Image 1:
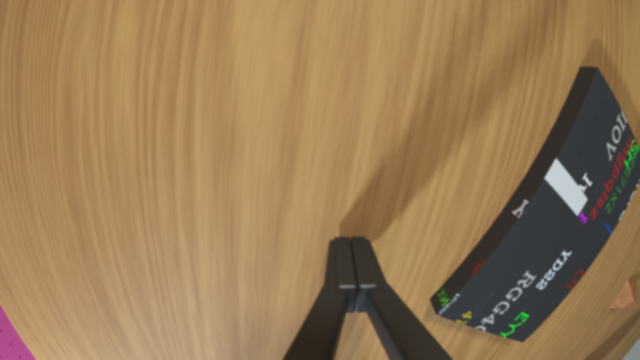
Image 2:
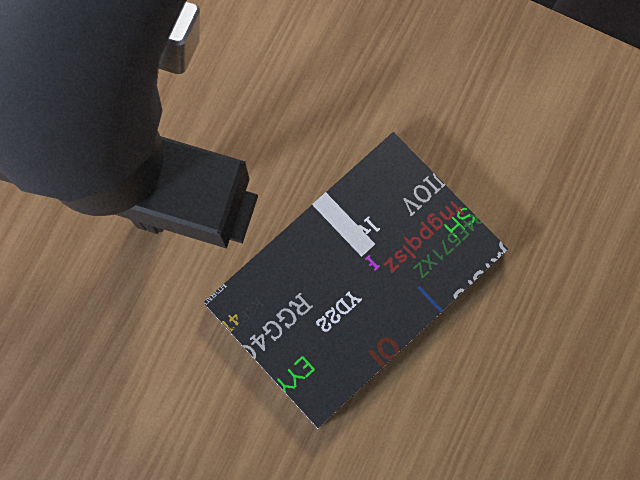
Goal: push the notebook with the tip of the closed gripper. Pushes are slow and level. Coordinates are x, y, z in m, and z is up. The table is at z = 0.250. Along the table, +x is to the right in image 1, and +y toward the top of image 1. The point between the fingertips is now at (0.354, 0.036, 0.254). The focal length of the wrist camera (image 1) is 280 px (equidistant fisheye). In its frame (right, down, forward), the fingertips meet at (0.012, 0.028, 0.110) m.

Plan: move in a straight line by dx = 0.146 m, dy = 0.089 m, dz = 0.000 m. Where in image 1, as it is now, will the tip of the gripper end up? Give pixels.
(618, 74)

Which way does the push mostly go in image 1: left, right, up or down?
right

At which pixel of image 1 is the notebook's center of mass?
(564, 229)

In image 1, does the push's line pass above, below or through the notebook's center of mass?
Above it

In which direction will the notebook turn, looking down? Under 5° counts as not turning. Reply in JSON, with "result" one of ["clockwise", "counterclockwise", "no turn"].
{"result": "clockwise"}

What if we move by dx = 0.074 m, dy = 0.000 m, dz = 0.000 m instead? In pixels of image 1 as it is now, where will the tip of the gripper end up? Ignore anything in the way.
(504, 240)
